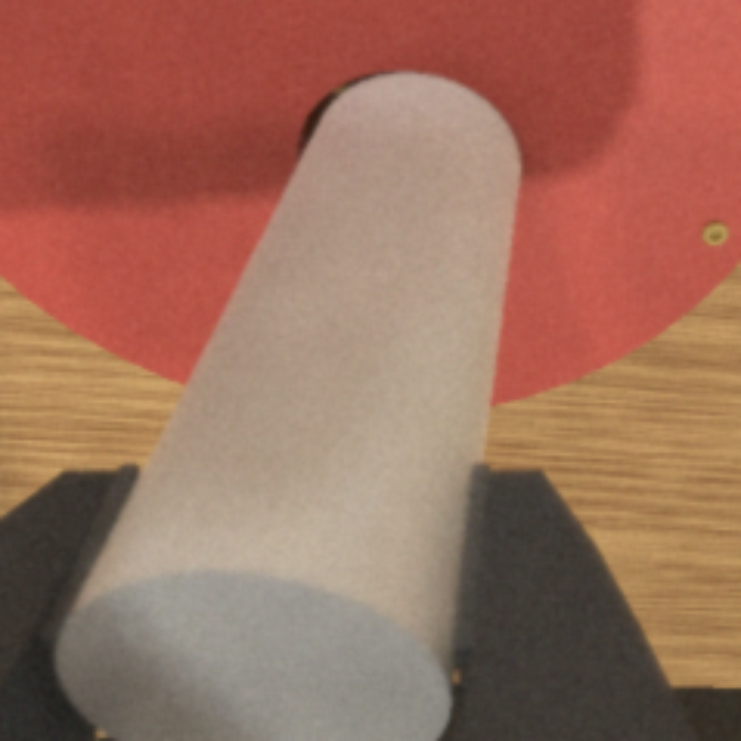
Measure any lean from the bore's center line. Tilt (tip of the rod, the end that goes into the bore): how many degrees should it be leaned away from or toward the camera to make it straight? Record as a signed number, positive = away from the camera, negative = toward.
3°

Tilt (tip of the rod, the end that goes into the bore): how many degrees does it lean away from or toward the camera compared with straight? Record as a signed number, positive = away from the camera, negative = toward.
-3°

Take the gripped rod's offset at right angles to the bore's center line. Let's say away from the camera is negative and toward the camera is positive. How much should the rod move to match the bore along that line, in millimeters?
-1 mm

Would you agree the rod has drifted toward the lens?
Yes

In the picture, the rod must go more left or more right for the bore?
More left

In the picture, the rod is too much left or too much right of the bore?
Too much right

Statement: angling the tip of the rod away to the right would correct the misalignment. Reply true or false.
false

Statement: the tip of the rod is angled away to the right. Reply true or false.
true

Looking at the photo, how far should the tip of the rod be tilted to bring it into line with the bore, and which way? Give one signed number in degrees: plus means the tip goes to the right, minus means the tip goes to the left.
-6°
